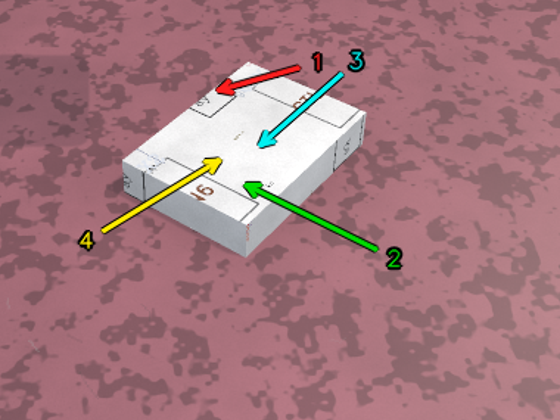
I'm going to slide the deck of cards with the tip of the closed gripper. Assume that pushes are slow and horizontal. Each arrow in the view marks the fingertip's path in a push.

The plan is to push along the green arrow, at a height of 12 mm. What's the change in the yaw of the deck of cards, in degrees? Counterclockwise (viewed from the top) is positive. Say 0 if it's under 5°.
-17
